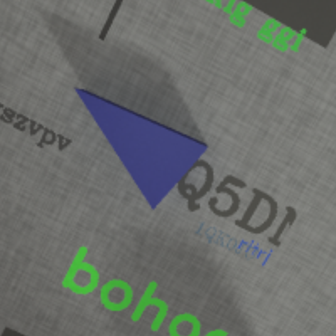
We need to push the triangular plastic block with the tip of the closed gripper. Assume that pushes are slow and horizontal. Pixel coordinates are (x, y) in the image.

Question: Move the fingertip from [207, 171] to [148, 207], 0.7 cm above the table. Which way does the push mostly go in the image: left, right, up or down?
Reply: left

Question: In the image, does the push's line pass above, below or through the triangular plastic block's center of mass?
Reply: Below it

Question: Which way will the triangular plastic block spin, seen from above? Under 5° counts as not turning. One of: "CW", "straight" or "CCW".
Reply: CW
